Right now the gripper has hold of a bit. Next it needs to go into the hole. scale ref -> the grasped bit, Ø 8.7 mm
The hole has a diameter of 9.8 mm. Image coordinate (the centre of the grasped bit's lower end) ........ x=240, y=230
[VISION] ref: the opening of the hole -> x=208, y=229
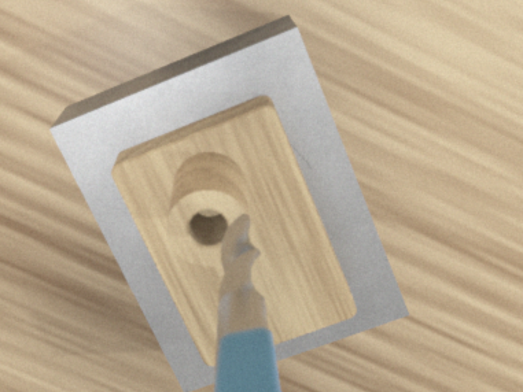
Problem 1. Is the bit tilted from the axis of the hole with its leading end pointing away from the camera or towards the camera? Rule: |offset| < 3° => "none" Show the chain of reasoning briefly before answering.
If it were straight, the bit would be seen about 26° from end-on
It's seen about 21° from end-on
Its rear end leans 26 - 21 = 5° towards the camera, so its leading end points away from the camera
Final answer: away
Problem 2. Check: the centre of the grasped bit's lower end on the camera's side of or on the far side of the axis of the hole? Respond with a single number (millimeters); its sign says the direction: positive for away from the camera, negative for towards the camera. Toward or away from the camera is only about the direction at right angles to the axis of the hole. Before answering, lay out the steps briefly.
Leading end at x=240, y=230, hole at x=208, y=229
Gap along the axis ≈ 4.3 mm
Pushed straight in, it lands at x=239, y=222
Its miss has a component of 6.3 px towards the camera
Scale that way ≈ 3.75 px/mm
Offset = 6.3 / 3.75 = 1.7 mm
Final answer: -1.7
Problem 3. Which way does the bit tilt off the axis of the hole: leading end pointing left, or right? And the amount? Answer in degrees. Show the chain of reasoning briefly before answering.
Leading end at x=240, y=230
30 mm back along its center line: x=241, y=287
If it were straight, that would be at x=245, y=298
The difference has a component of 3.6 px left
At about 5.15 px/mm, that's 3.6 / 5.15 = 0.7 mm
Its rear end leans asin(0.7 / 30) = 1° that way, so its leading end points right
Final answer: 1° right
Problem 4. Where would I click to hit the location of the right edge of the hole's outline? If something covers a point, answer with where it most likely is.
x=228, y=228
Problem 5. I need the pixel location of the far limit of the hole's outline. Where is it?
x=208, y=247
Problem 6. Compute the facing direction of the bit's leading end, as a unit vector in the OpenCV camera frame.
[0.04, -0.20, 0.98]
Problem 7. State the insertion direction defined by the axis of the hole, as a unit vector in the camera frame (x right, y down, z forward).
[0.02, -0.28, 0.96]
